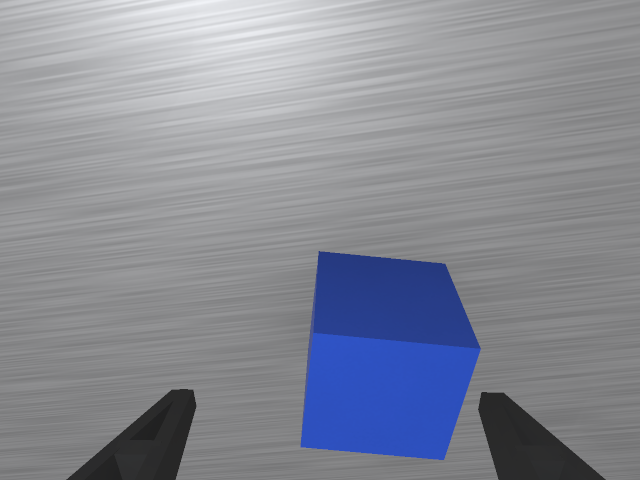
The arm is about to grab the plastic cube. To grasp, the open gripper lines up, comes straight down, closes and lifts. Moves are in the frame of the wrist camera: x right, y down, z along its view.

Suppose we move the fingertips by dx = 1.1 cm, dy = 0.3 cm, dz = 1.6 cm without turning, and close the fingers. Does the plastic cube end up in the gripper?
Yes
